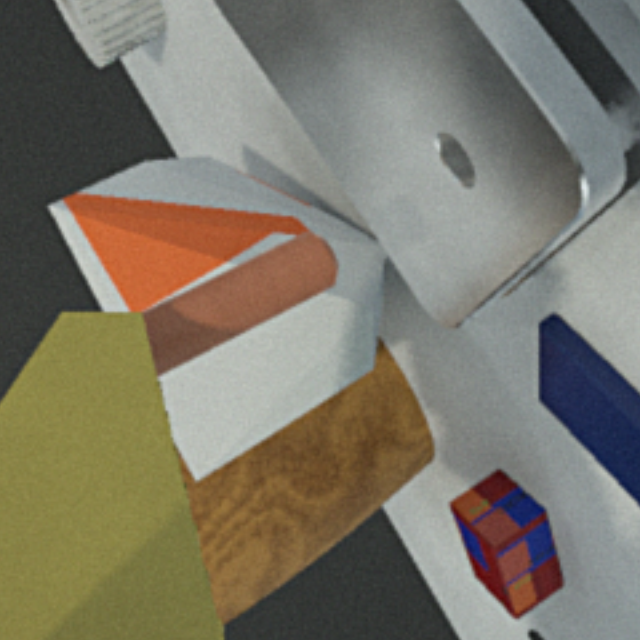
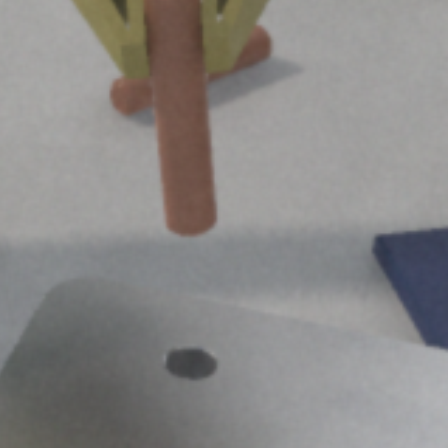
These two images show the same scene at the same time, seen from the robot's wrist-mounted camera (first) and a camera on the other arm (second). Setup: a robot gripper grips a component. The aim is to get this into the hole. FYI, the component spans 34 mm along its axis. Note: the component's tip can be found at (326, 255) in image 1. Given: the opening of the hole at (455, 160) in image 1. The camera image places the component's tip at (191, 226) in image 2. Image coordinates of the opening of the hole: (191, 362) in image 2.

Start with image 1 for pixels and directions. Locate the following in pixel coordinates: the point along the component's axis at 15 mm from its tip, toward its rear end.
(205, 316)
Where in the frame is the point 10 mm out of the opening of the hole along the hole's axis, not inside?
(385, 201)
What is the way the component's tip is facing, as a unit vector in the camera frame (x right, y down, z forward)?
[0.86, -0.43, 0.28]
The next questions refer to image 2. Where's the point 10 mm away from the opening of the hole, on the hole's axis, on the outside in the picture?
(196, 301)
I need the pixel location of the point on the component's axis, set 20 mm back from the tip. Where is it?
(179, 87)
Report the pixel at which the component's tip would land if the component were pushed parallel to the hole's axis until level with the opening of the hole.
(182, 349)
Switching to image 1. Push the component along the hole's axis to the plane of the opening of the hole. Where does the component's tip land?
(470, 169)
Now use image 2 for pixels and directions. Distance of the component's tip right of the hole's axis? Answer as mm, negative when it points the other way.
-1.3
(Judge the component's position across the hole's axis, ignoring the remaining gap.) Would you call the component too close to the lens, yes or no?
No
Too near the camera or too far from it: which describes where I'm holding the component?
Too far from it.
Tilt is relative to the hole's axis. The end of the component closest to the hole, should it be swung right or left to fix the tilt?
It should be swung left.
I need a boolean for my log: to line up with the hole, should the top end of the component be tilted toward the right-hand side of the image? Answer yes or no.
yes
